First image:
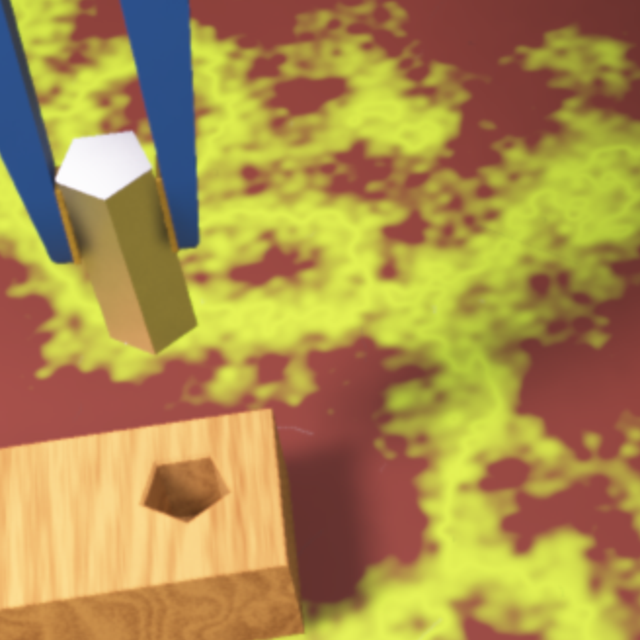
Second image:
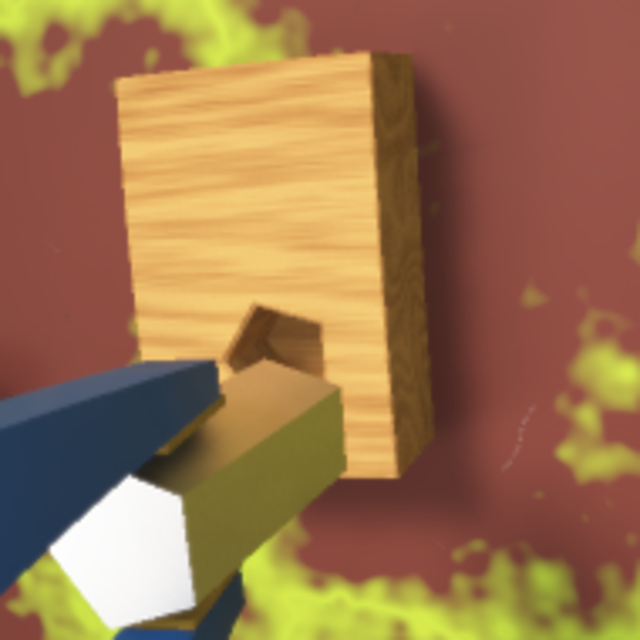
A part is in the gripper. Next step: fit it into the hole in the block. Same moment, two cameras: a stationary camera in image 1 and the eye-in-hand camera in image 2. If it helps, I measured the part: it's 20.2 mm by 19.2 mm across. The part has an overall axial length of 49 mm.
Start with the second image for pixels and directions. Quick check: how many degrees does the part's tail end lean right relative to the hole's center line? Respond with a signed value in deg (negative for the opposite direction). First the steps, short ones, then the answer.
Tip at [290, 426]
30 mm back along its center line: [197, 492]
If it were straight, that would be at [204, 497]
The difference has a component of 7.0 px left
At about 7.15 px/mm, that's 7.0 / 7.15 = 1.0 mm
Its tail end leans asin(1.0 / 30) = 2° that way, so its tip points right
Answer: -2

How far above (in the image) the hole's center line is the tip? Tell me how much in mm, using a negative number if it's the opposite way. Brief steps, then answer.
Tip at [290, 426], hole at [277, 362]
Gap along the axis ≈ 37.9 mm
Pushed straight in, it lands at [367, 364]
Its miss has a component of 3.0 px down in the image
Scale that way ≈ 5.5 px/mm
Offset = 3.0 / 5.5 = 0.5 mm
Answer: -0.5

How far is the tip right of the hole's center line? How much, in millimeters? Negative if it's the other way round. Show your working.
Tip at [290, 426], hole at [277, 362]
Gap along the axis ≈ 37.9 mm
Pushed straight in, it lands at [367, 364]
Its miss has a component of 89.4 px right
Scale that way ≈ 5.24 px/mm
Offset = 89.4 / 5.24 = 17.1 mm
Answer: 17.1

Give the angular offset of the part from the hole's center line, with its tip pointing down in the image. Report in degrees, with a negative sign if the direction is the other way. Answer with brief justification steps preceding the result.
Tip at [290, 426]
30 mm back along its center line: [197, 492]
If it were straight, that would be at [204, 497]
The difference has a component of 4.5 px up in the image
At about 7.73 px/mm, that's 4.5 / 7.73 = 0.6 mm
Its tail end leans asin(0.6 / 30) = 1° that way, so its tip points down in the image
Answer: 1

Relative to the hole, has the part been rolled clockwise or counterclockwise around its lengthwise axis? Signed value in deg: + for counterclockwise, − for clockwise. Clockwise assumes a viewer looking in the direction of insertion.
-1
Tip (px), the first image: [154, 321]
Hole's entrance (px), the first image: [185, 486]
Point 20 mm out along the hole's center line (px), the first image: [169, 429]
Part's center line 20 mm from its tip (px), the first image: [134, 259]
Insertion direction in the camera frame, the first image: [0.03, 0.61, 0.79]
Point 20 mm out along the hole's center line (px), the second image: [233, 391]
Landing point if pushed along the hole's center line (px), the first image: [185, 432]
